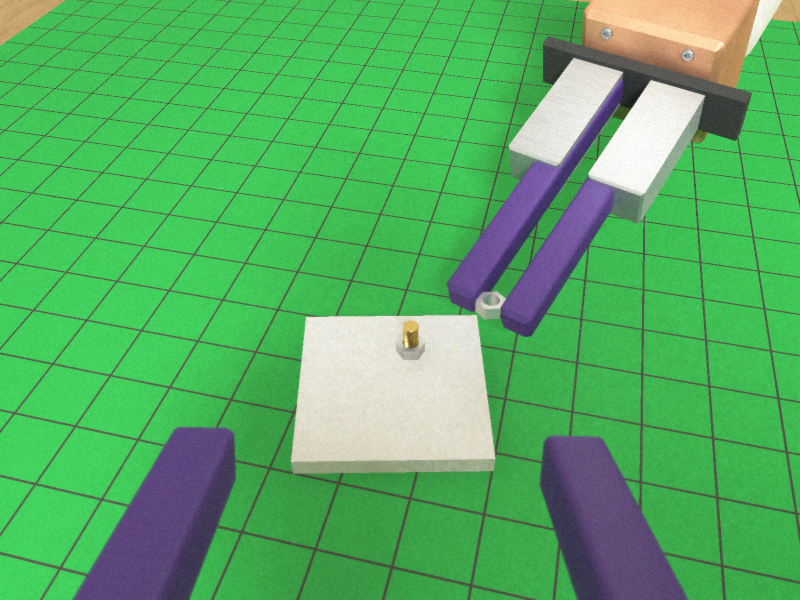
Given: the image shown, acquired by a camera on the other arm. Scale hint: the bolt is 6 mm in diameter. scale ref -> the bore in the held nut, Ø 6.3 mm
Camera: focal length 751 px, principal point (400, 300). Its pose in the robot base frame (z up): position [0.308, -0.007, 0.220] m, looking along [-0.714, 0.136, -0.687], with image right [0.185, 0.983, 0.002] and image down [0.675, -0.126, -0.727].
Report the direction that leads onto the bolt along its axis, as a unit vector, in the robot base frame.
[0.00, 0.00, -1.00]
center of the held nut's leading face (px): (490, 311)
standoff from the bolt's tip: 9.2 mm
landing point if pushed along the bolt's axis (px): (488, 328)
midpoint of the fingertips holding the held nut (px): (486, 312)
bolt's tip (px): (410, 325)
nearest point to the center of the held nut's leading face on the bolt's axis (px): (411, 307)
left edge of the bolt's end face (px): (403, 325)
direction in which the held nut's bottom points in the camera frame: [0.03, 0.78, 0.63]
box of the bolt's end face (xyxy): [403, 320, 418, 331]
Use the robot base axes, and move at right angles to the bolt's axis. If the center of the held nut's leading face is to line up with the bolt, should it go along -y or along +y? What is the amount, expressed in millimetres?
28.0 mm -y
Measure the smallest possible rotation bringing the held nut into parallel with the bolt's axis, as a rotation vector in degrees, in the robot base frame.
[-1, 5, 0]
